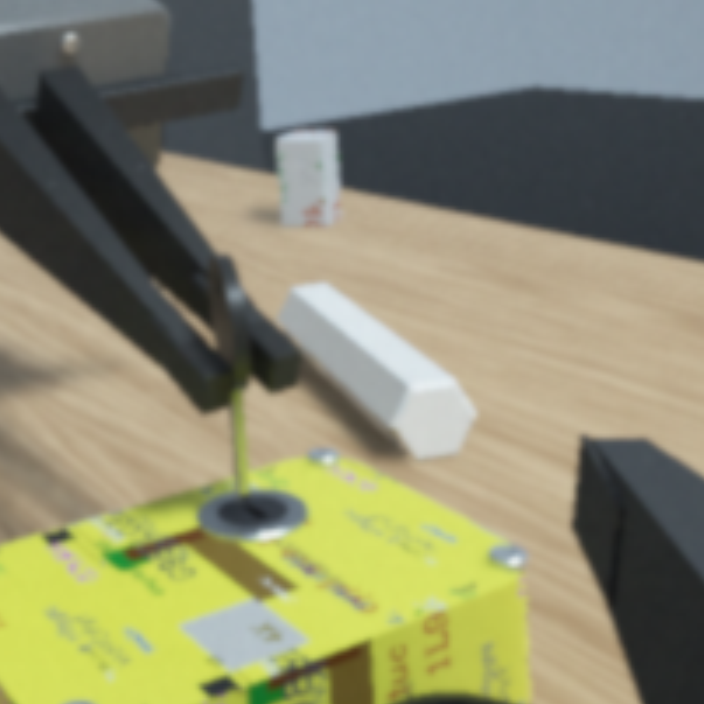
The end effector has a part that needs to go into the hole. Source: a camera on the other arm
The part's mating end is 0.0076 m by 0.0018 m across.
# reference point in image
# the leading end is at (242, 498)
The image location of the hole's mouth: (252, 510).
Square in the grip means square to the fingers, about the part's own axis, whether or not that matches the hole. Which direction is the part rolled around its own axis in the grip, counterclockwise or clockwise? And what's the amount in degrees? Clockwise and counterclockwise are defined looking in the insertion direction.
Can't tell exactly from this view: probably between 48 degrees clockwise and 7 degrees clockwise. I'd look again from closer, or from another side.
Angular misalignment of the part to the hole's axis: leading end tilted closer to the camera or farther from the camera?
farther
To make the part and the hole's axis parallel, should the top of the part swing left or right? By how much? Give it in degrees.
0 degrees
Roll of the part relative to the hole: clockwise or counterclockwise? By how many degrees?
Can't tell exactly from this view: probably between 31 degrees clockwise and 10 degrees counterclockwise. A closer look or another angle would help.
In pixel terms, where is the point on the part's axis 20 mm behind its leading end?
(234, 400)
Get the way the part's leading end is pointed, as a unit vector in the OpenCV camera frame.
[0.08, 0.97, 0.21]
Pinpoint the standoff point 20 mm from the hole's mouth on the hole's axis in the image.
(245, 410)
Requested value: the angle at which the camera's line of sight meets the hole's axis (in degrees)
65
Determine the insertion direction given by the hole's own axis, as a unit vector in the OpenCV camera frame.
[0.08, 0.98, 0.15]
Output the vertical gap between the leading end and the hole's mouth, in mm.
2.7
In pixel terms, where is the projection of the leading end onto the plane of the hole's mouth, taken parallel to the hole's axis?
(243, 512)
